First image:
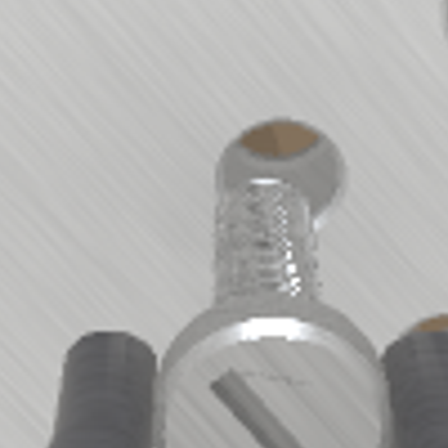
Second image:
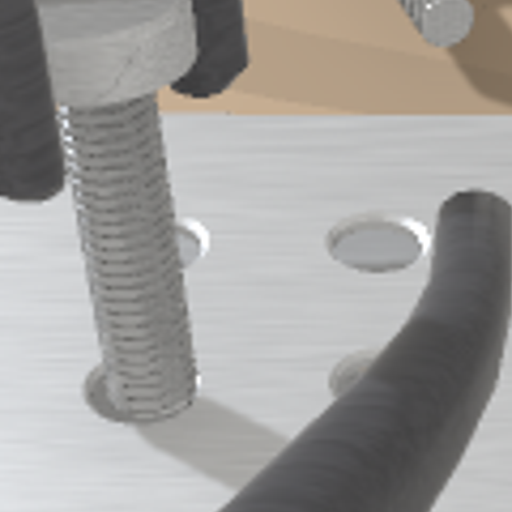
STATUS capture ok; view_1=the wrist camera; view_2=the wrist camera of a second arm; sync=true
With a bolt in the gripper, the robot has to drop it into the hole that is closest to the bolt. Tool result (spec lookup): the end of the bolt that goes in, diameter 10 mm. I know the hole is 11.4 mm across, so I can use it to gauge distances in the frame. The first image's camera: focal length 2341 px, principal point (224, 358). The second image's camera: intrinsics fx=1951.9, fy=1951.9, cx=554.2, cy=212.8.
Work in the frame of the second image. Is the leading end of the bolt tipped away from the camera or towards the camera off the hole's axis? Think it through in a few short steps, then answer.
If it were straight, the bolt would be seen about 50° from end-on
It's seen about 54° from end-on
Its back end leans 54 - 50 = 4° away from the camera, so its leading end points towards the camera
Answer: towards

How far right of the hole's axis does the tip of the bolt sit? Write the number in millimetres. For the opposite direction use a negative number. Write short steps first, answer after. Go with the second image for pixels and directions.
Leading end at (154, 392), hole at (141, 386)
Gap along the axis ≈ 2.2 mm
Pushed straight in, it lands at (155, 407)
Its miss has a component of 11.9 px right
Scale that way ≈ 9.17 px/mm
Offset = 11.9 / 9.17 = 1.3 mm
Answer: 1.3

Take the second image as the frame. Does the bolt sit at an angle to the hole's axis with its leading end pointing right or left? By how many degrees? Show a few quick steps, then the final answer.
Leading end at (154, 392)
30 mm back along its center line: (116, 157)
If it were straight, that would be at (140, 166)
The difference has a component of 23.0 px left
At about 10.06 px/mm, that's 23.0 / 10.06 = 2.3 mm
Its back end leans asin(2.3 / 30) = 4° that way, so its leading end points right
Answer: right, 4°

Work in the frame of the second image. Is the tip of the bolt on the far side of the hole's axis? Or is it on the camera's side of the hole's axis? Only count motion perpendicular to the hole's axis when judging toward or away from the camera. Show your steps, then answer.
The second image: leading end at (154, 392), hole at (141, 386)
The first image: leading end at (263, 223), hole at (281, 180)
Let g be the gap along the axis, d the offset away from the second image's camera, and s the offset to the right in the second image
s ≈ 1.3 mm
In the second image it looks -0.8 mm out along the axis: 0.77 g + 0.64 d = -0.8
In the first image it looks 4.1 mm out along the axis: 0.42 g - 0.59 d + 0.69 s = 4.1
Solving: g = 2.2 mm, d = -3.9 mm
Answer: camera's side
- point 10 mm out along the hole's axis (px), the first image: (284, 225)
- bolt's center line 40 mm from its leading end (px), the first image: (270, 393)
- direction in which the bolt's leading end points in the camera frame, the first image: [0.00, -0.40, 0.92]
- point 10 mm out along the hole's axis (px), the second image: (137, 316)
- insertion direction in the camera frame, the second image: [-0.07, 0.82, 0.57]
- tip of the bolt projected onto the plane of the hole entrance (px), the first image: (262, 213)

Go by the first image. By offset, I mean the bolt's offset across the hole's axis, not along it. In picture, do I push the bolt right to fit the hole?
Yes
